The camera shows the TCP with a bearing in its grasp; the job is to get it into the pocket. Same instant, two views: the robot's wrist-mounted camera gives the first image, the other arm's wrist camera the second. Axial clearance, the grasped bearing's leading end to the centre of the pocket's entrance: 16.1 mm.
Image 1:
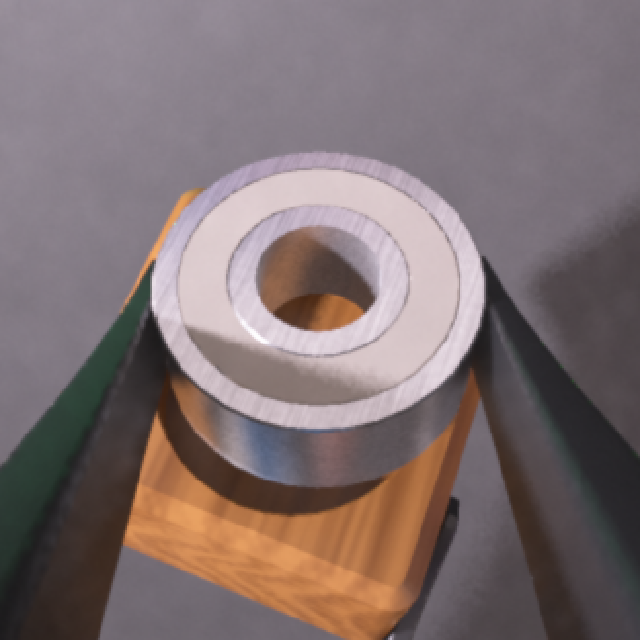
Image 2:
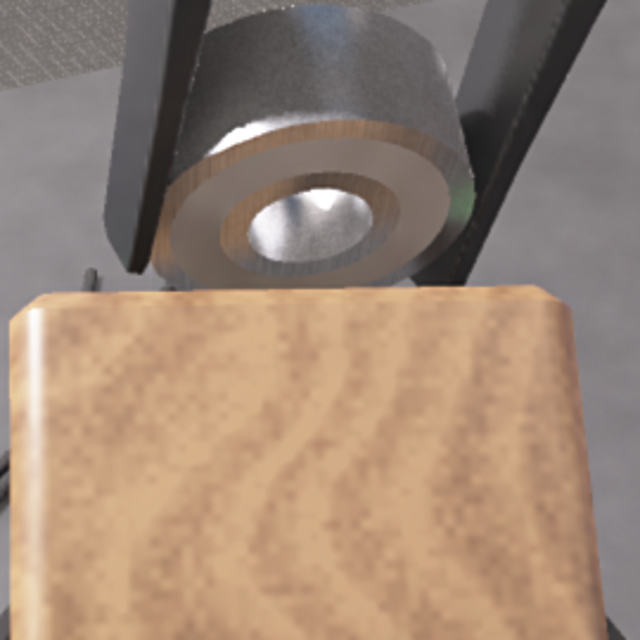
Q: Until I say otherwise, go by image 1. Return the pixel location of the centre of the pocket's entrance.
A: [293, 372]

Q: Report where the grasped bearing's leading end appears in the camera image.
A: [318, 341]

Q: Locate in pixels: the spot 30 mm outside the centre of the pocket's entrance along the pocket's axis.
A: [297, 276]

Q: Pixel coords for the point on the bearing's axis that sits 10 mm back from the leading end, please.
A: [318, 296]

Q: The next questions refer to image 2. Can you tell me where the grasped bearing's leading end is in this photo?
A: [310, 228]

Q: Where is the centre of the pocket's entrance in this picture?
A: [287, 369]

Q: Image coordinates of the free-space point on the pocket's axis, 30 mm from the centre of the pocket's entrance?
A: [273, 117]

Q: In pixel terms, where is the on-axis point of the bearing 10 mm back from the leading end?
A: [296, 151]

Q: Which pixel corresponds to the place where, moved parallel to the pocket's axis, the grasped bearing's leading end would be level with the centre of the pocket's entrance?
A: [319, 366]

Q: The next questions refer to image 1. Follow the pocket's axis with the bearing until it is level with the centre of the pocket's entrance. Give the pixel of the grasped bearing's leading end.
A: [314, 386]

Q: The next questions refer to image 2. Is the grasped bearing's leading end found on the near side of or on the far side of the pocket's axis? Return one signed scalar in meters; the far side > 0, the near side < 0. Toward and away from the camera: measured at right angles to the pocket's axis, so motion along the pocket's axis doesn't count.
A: -0.0004

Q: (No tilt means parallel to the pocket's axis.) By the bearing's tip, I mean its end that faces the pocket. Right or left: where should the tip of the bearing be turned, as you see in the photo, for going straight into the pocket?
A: left

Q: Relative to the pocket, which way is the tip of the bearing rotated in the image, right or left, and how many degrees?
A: Right, 6 degrees

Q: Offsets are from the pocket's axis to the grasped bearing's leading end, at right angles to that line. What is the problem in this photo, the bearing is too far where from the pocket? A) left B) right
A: B

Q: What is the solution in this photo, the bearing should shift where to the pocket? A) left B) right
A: A

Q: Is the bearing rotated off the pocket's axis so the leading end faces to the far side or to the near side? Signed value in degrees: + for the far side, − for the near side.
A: -6

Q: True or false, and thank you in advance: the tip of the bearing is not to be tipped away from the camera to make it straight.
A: False

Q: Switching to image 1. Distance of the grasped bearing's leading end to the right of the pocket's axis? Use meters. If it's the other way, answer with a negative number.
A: 0.0029

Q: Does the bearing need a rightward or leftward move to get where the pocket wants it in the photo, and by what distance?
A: Leftward, 2.9 mm
